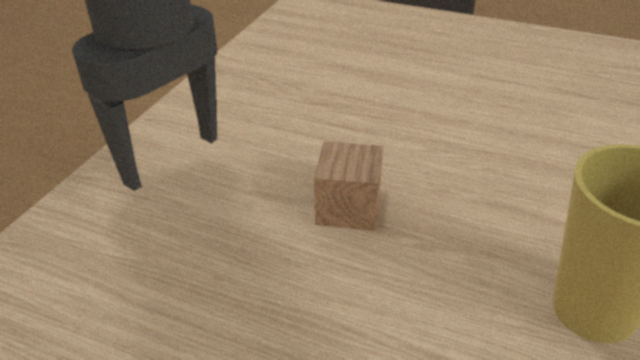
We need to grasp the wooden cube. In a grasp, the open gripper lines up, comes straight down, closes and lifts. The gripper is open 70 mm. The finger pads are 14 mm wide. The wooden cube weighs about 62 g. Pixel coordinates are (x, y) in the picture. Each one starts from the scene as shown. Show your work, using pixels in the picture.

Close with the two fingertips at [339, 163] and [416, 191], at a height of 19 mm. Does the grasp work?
Way in: clear.
The fingers overlap it by 28 mm from their tips.
They meet a corner or a slope.
That's too steep for friction to hold.
Answer: No.

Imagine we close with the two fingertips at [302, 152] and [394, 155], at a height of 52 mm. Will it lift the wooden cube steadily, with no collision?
Way in: clear.
Between the pads: nothing. They close 5 mm short of it.
Answer: No
